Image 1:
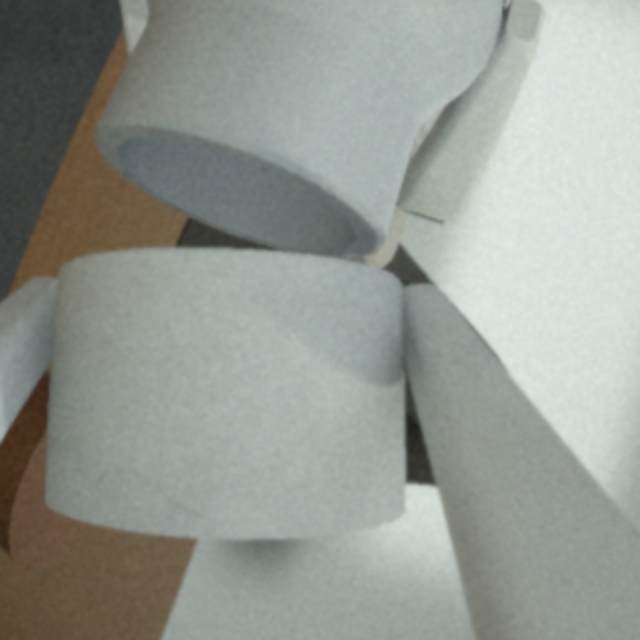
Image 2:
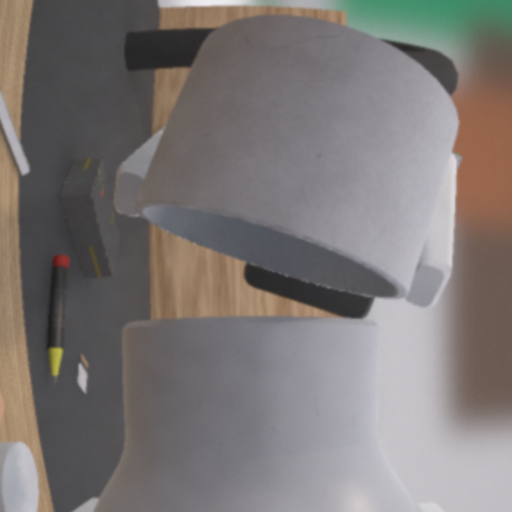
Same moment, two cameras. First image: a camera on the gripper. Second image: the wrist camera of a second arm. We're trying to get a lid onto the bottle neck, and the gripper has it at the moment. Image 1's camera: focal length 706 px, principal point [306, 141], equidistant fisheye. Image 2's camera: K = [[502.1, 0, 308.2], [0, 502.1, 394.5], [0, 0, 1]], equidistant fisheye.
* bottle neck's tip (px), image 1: [234, 200]
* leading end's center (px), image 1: [229, 286]
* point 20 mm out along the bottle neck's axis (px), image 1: [181, 339]
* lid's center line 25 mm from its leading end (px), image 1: [225, 473]
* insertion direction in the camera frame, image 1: [0.31, -0.87, 0.37]
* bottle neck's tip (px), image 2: [250, 322]
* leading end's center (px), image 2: [269, 254]
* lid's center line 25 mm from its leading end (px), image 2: [318, 119]
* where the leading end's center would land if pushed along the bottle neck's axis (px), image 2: [269, 321]
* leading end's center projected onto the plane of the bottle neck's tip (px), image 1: [257, 213]

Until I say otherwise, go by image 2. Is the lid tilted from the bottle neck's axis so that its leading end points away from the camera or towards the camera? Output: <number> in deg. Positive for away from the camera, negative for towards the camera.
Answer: +2

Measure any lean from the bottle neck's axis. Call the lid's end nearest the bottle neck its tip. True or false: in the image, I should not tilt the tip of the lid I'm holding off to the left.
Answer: True

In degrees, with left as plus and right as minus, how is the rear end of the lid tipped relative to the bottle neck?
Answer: -18°

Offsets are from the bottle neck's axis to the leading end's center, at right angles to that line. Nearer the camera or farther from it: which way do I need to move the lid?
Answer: Farther from it.

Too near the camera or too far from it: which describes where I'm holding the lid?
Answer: Too near the camera.

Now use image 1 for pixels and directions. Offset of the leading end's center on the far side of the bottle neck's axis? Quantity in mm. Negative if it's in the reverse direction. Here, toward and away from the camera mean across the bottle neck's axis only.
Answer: +1.9

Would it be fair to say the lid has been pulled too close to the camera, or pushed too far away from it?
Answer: pushed
